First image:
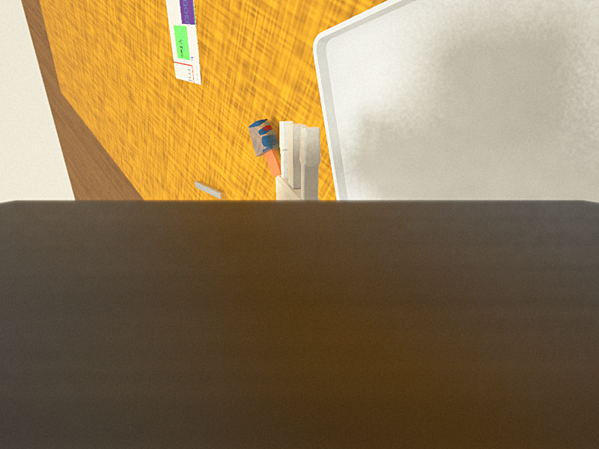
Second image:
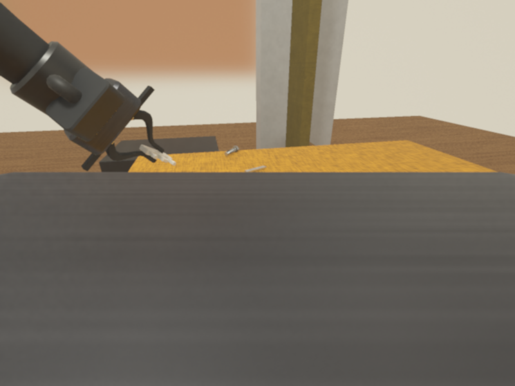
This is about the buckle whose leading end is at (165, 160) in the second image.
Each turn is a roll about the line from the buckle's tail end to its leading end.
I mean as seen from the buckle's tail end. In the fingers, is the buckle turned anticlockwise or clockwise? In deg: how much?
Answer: Clockwise, 15.0 deg
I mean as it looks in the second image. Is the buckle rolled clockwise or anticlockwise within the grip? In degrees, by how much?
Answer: Anticlockwise, 15.0 deg
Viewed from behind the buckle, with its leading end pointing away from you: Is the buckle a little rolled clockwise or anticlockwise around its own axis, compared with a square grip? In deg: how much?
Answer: Clockwise, 15.0 deg
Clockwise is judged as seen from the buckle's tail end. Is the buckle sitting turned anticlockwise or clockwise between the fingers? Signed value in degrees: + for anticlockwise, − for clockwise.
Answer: -15.0
